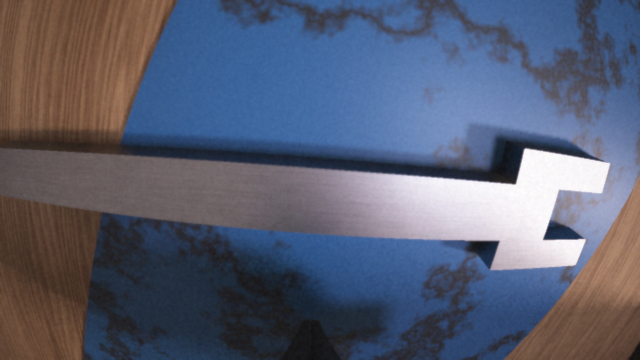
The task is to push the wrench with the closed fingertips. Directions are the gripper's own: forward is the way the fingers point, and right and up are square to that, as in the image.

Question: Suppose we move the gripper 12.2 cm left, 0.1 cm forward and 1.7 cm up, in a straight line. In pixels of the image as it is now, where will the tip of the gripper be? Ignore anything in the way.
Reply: (68, 273)

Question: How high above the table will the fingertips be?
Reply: 0.5 cm

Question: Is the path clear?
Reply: Yes

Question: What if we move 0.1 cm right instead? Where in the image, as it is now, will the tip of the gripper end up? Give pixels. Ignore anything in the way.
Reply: (314, 325)

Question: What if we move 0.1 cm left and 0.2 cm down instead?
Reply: (309, 328)

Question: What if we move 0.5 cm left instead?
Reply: (298, 325)
